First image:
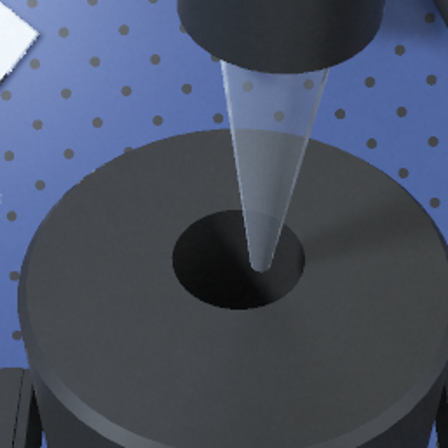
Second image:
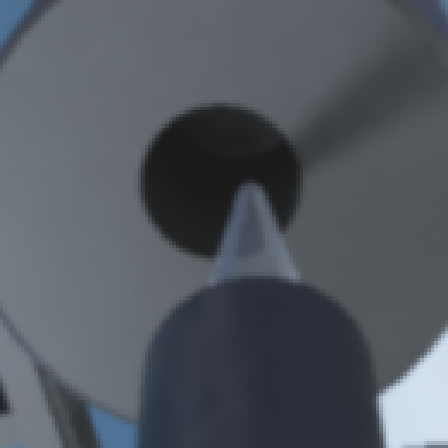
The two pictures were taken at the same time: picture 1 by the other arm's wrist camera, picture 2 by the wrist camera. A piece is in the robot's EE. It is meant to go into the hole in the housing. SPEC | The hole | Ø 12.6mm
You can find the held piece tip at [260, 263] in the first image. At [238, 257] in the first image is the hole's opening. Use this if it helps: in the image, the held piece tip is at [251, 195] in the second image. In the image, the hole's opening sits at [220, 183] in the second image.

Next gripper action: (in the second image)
Swing the piece's back end 3° to the left and 5° toward the viewer, pivoting on its tip. Shift the piece 2.4 mm to the left. Then push it straight in.
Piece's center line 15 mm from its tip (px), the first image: [268, 155]
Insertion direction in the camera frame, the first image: [0.00, 0.73, 0.68]
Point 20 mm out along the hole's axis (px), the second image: [207, 266]
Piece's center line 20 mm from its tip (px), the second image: [255, 306]
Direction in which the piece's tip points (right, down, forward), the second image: [-0.02, -0.31, 0.95]
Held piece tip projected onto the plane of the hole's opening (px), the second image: [251, 193]
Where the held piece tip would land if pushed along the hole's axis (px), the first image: [260, 268]
